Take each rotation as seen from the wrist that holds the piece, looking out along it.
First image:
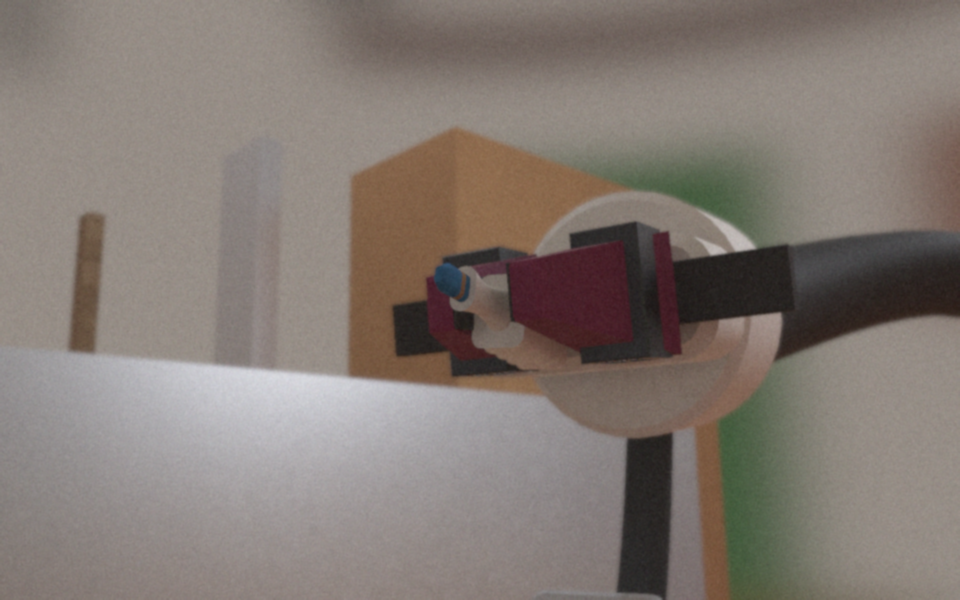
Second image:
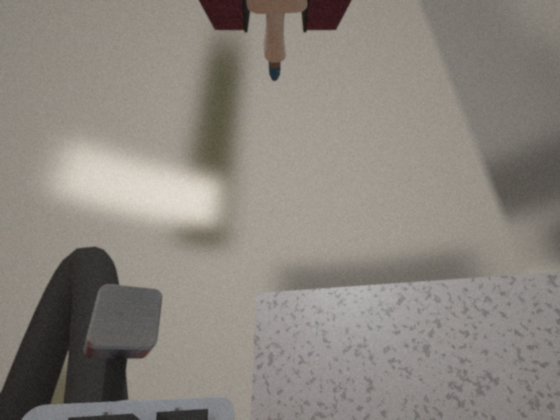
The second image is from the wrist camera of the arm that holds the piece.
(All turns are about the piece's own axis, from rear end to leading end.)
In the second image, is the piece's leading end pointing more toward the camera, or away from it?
away
